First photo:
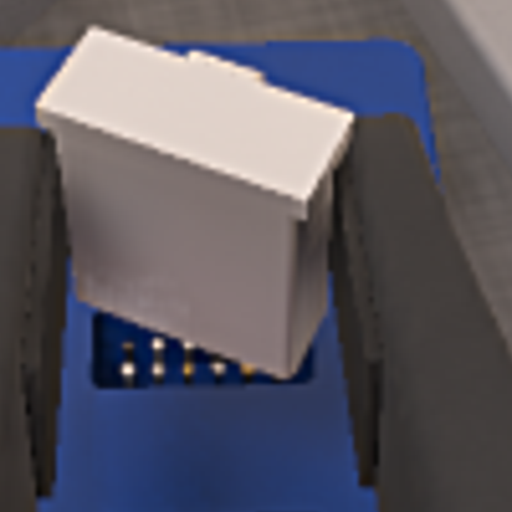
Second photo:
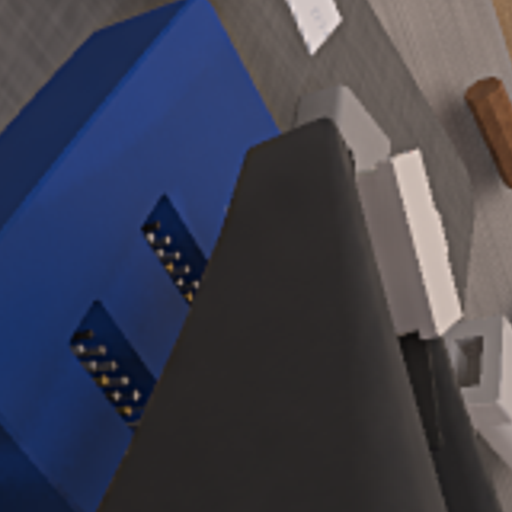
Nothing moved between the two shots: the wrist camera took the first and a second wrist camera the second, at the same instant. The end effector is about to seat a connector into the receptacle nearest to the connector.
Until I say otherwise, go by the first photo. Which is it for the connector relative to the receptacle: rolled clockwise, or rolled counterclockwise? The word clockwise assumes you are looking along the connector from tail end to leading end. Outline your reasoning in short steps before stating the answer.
Across its leading end, its midline runs from [94, 264] to [310, 344]
Matched to the receptacle, that would run from [81, 306] to [319, 300]
So it's rolled about 26° clockwise
So: clockwise
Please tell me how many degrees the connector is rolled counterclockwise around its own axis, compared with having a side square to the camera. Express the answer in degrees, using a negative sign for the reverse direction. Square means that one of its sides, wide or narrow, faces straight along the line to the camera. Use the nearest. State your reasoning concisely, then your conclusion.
Across its leading end, its midline runs from [94, 264] to [310, 344]
Square to the camera, that would run from [81, 307] to [319, 299]
So it's rolled about 27° clockwise
So: -27
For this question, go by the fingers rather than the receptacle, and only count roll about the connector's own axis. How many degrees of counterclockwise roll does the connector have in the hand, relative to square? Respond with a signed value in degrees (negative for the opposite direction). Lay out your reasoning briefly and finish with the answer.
Across its leading end, its midline runs from [94, 264] to [310, 344]
Square in the fingers, that would run from [81, 307] to [319, 299]
So it's rolled about 27° clockwise
So: -27
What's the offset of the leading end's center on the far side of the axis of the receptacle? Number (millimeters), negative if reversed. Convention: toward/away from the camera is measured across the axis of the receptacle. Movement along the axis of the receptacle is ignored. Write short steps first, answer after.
The first photo: leading end at [200, 304], receptacle at [202, 346]
The second photo: leading end at [259, 274], receptacle at [188, 266]
Let g be the gap along the axis, d the offset away from the first photo's camera, and s the offset to the right in the first photo
s ≈ 0.0 mm
In the first photo it looks 3.2 mm out along the axis: 0.56 g + 0.83 d = 3.2
In the second photo it looks 8.0 mm out along the axis: 0.81 g + 0.48 d + 0.32 s = 8.0
Solving: g = 12.6 mm, d = -4.7 mm
So: -4.7
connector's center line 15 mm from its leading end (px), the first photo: [196, 177]
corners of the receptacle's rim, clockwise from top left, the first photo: [92, 309], [310, 303], [316, 382], [90, 389]
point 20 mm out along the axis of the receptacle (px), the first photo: [196, 194]
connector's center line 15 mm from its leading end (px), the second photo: [371, 252]
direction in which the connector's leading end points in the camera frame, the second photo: [-0.89, 0.21, 0.41]
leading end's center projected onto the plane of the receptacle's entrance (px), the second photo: [174, 290]
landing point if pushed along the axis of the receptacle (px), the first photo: [203, 393]
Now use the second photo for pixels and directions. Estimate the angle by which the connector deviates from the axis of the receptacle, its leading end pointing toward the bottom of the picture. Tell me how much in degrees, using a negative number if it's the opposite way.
0
